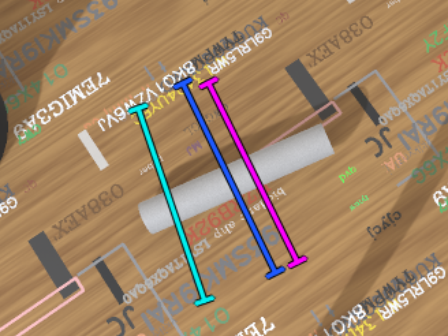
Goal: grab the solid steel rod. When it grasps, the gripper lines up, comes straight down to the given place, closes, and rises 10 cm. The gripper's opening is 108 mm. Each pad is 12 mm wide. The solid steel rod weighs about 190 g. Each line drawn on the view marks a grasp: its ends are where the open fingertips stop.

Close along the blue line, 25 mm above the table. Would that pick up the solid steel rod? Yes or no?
No
